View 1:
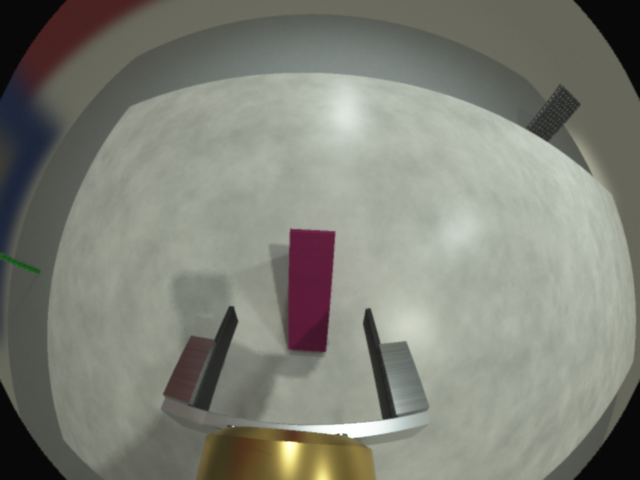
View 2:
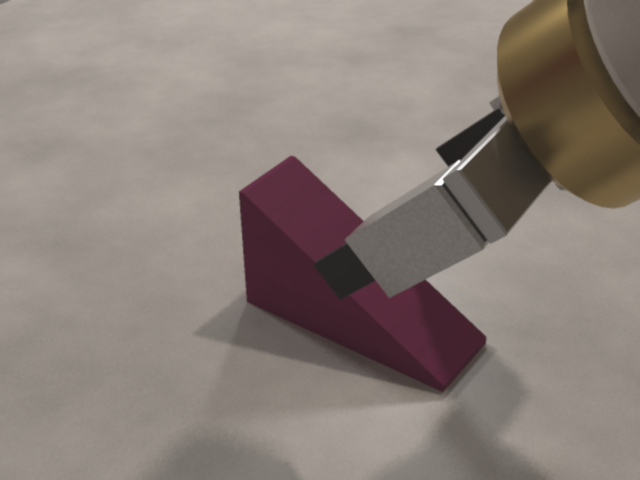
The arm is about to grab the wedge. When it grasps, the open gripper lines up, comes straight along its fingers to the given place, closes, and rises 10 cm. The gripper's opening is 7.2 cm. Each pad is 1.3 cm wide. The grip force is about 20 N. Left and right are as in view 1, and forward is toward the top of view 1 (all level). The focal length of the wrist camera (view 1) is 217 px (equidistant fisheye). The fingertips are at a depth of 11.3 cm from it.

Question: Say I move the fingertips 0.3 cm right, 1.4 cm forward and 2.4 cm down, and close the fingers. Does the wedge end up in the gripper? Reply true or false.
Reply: false

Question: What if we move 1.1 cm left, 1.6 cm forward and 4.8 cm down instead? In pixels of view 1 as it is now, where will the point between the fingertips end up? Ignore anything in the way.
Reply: (289, 296)

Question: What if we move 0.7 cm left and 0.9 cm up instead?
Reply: (283, 317)

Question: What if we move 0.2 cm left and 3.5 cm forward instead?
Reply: (297, 256)

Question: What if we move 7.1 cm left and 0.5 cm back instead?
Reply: (185, 315)
